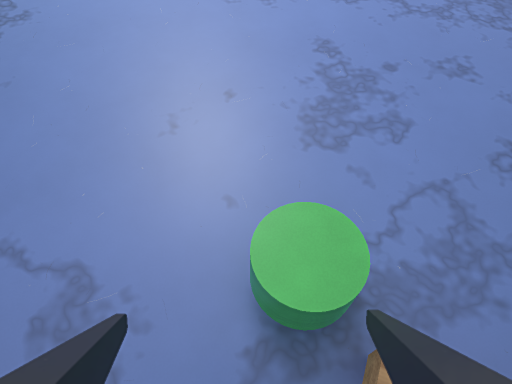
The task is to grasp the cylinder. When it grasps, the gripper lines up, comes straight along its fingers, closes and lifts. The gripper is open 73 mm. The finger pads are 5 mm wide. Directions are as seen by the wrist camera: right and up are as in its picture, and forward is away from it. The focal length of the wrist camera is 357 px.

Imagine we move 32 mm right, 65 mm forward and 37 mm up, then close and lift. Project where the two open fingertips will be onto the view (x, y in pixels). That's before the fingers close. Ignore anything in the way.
[242, 196] and [391, 195]

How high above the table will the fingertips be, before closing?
41 mm

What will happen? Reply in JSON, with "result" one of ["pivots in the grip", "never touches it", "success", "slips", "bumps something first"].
{"result": "never touches it"}

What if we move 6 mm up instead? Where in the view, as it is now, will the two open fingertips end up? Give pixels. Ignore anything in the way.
[127, 302] and [366, 298]

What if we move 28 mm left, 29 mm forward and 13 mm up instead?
[82, 258] and [271, 256]

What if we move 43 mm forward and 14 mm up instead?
[164, 252] and [335, 250]

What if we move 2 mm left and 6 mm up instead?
[119, 300] and [358, 296]

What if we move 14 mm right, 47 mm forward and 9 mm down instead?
[197, 303] and [364, 300]
